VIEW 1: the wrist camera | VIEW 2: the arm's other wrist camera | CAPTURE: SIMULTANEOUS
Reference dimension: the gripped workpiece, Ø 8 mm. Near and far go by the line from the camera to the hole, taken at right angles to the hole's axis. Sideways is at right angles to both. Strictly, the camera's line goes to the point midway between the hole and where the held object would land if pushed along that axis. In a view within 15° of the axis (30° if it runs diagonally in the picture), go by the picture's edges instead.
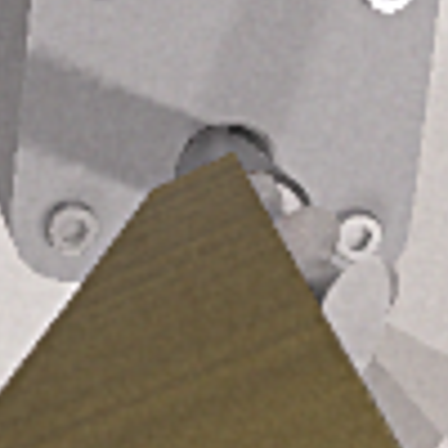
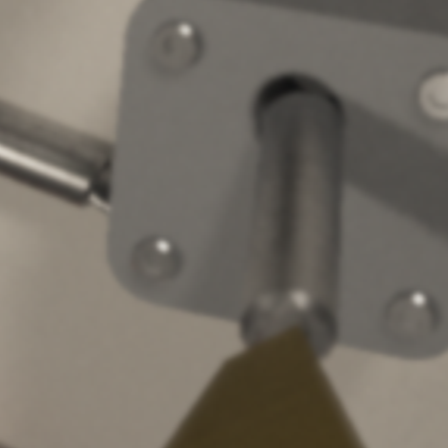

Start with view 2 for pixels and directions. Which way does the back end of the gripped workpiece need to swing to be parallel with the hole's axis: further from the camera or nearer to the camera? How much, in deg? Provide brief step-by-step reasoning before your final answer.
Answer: Leading end at (303, 123)
20 mm back along its center line: (294, 252)
If it were straight, that would be at (260, 212)
The difference has a component of 23.1 px further from the camera
At about 10.39 px/mm, that's 23.1 / 10.39 = 2.2 mm
Its back end leans asin(2.2 / 20) = 6° that way, so its leading end points nearer to the camera
=> nearer, 6 deg
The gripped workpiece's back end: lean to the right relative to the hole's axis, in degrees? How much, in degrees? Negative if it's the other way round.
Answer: 12
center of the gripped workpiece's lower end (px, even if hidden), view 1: (220, 175)
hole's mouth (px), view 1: (228, 172)
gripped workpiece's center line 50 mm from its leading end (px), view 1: (299, 269)
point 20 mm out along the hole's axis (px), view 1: (289, 244)
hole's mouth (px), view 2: (296, 118)
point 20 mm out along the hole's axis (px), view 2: (252, 206)
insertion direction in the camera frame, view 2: [0.24, -0.23, 0.94]
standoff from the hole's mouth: 0.9 mm
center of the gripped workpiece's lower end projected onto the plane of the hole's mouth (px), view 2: (305, 119)
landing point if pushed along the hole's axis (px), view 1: (218, 172)
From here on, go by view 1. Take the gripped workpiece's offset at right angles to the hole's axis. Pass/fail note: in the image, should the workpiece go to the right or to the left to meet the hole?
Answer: To the right
